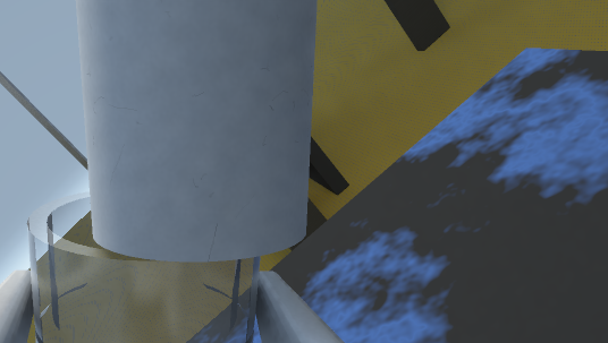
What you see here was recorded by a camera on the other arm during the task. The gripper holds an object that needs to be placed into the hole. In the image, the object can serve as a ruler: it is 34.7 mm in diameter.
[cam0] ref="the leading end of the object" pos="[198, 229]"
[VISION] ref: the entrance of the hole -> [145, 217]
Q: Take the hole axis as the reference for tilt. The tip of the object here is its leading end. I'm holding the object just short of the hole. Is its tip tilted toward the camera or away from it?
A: Toward the camera.
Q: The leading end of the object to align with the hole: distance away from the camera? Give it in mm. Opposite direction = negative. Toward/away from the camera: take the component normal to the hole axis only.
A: 10.3
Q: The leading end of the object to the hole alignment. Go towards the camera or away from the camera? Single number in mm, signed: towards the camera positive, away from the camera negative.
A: -10.3
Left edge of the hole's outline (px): [48, 215]
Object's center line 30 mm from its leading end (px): [195, 33]
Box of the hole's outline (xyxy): [46, 191, 243, 252]
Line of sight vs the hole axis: 72°
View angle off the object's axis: 75°
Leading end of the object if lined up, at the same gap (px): [145, 209]
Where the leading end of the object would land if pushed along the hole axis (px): [197, 237]
